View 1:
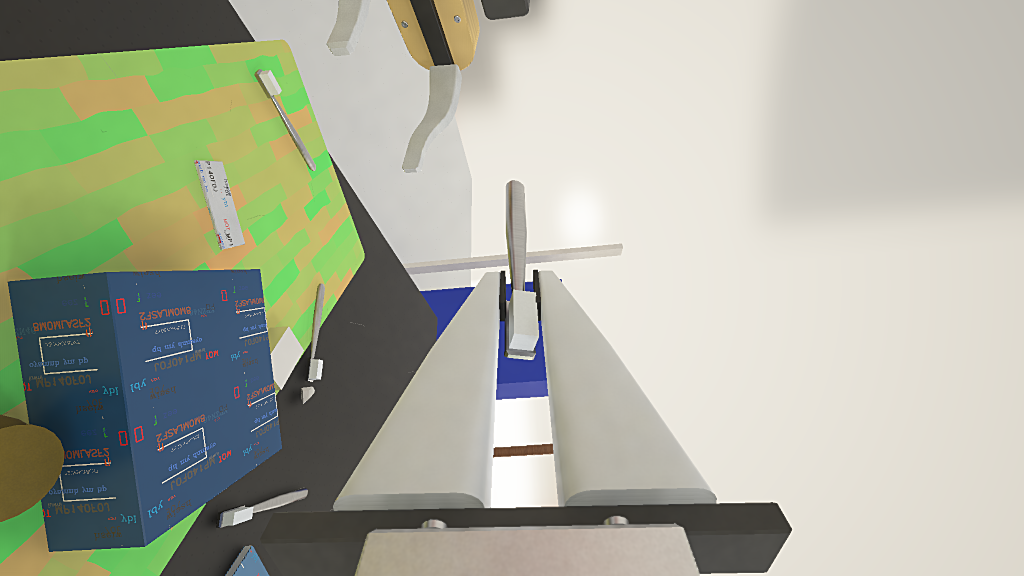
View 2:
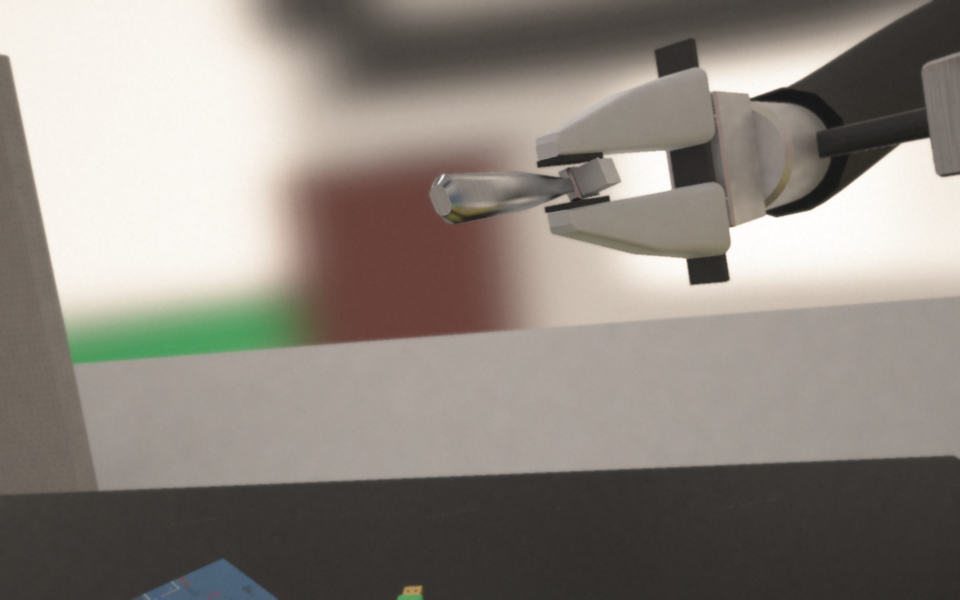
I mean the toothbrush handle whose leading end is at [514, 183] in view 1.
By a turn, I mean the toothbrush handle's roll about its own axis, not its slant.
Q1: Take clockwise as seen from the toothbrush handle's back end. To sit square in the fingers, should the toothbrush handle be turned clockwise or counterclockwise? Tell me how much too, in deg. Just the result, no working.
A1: 13 deg counterclockwise

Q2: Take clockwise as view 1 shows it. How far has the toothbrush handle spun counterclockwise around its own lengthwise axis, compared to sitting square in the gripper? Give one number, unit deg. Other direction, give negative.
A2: -13
